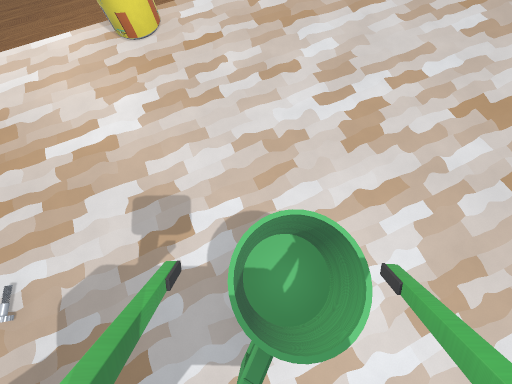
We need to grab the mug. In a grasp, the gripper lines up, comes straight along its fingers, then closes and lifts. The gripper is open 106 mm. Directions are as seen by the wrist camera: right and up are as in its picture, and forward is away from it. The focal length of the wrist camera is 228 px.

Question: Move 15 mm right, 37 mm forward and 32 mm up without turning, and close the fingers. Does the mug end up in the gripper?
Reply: No
